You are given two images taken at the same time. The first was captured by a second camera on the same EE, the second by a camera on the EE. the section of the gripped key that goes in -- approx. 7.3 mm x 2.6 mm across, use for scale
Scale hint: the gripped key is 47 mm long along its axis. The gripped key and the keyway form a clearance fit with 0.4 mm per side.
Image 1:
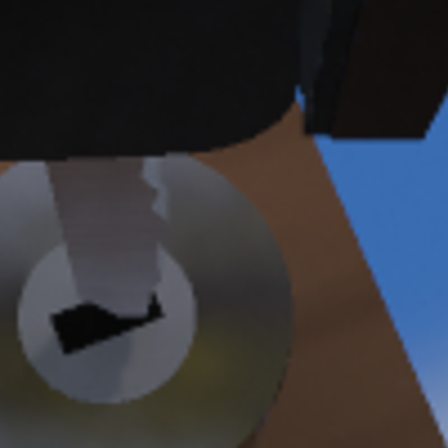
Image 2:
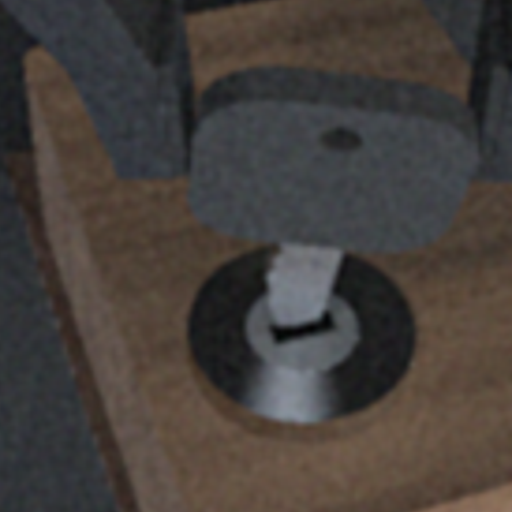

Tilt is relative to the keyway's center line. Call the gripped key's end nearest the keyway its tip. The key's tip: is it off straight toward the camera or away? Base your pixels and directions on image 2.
Away, by 15°.
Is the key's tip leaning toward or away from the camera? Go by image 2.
It's leaning away from the camera.
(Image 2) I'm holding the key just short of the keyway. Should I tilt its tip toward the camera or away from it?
Toward the camera.
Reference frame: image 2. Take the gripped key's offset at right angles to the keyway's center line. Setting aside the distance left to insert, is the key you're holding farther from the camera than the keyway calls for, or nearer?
Nearer
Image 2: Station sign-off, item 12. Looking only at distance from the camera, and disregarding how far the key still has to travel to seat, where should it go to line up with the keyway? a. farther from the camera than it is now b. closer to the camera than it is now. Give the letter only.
a
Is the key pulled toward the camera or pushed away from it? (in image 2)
pulled
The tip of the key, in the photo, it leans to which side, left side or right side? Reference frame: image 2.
left
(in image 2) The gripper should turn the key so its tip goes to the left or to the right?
So the tip goes to the right.
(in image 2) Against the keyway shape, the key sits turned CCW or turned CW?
CW
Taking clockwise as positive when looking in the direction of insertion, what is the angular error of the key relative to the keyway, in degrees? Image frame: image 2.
22°
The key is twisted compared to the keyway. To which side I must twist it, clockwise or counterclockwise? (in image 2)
Counterclockwise
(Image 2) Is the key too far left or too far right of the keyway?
left
